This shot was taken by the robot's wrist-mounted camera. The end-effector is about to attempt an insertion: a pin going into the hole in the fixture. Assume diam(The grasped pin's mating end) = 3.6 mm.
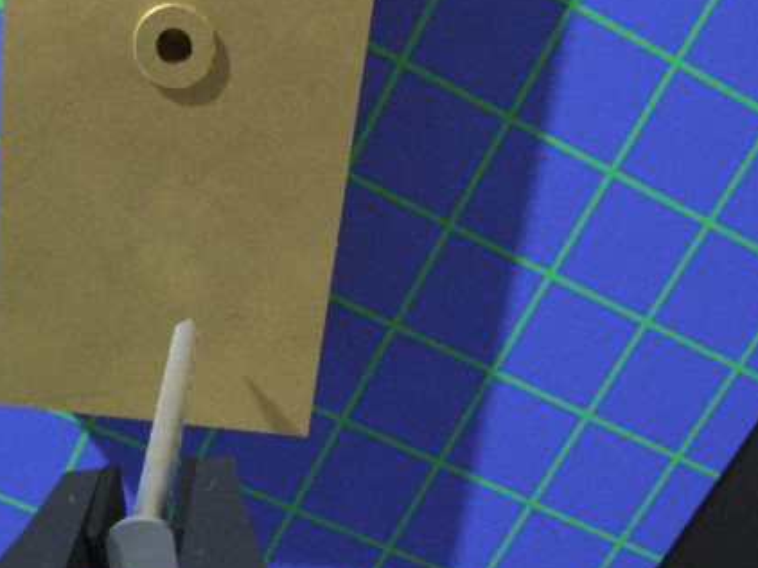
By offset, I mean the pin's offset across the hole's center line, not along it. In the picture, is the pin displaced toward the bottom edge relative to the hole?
Yes
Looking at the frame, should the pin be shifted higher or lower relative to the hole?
Higher
